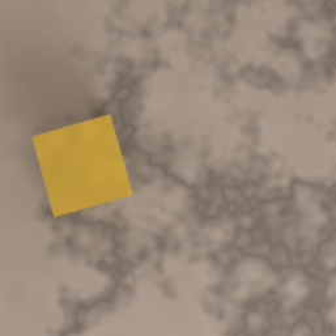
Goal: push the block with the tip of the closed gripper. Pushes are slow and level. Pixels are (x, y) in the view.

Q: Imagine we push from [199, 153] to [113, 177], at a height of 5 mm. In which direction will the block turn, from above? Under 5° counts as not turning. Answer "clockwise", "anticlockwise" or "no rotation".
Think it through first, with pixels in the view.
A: In the view, it goes mostly left.
The center of mass is at [83, 165].
The push's line passes below the center of mass.
Pushing left, below the center of mass, turns it clockwise.
Answer: clockwise
